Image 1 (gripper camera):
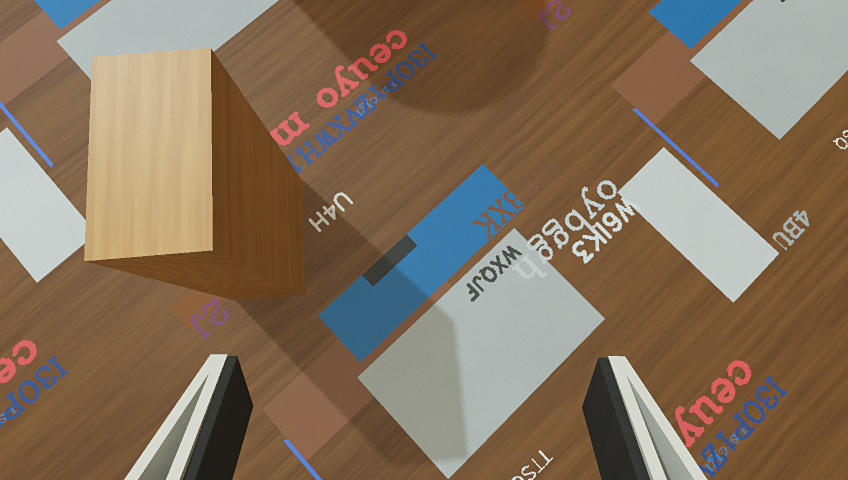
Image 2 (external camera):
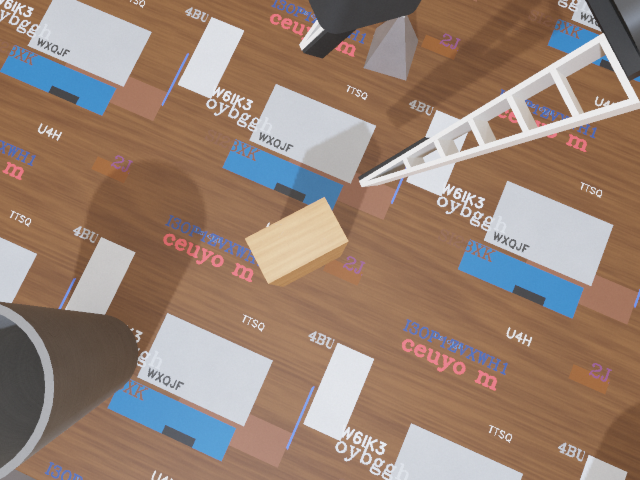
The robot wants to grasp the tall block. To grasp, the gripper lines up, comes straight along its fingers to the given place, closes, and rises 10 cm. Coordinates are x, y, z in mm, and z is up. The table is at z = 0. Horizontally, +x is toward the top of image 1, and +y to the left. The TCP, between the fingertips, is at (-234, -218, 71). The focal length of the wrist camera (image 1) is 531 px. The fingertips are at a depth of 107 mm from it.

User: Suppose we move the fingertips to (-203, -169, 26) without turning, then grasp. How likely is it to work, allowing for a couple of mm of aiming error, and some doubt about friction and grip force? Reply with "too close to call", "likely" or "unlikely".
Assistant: likely

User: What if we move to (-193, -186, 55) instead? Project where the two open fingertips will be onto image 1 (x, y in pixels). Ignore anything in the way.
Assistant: (148, 202) and (430, 204)

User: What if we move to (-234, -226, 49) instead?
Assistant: (310, 375) and (595, 376)

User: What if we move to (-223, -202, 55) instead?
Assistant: (206, 329) and (500, 330)

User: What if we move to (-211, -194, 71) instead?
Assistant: (143, 268) and (473, 270)

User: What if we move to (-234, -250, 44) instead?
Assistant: (408, 374) and (681, 375)

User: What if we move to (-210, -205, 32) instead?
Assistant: (253, 284) and (497, 285)

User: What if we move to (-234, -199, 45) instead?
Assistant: (205, 374) and (481, 375)
